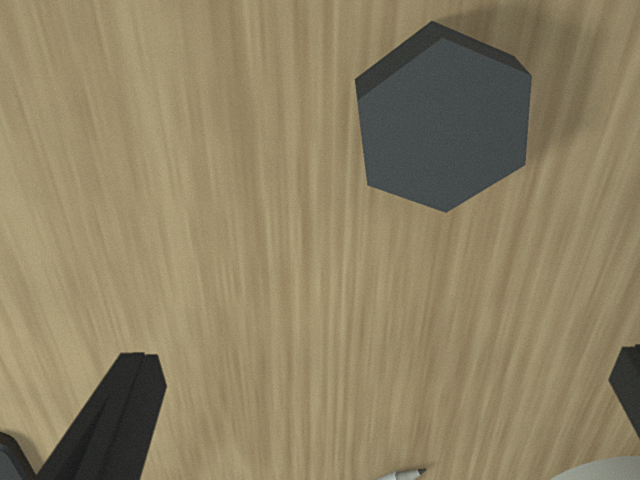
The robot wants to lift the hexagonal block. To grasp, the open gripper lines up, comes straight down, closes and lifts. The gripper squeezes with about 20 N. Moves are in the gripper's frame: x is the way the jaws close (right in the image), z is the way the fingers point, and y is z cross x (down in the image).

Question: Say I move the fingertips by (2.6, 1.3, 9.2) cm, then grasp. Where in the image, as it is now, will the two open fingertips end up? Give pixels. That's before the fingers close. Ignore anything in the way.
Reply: (327, 163) and (559, 157)

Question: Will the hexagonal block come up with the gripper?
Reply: Yes.

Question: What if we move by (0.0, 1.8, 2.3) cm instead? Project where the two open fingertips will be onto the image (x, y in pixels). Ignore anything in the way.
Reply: (207, 343) and (543, 338)

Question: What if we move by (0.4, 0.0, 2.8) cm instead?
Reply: (219, 258) and (574, 251)

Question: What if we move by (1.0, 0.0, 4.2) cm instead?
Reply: (254, 219) and (577, 213)
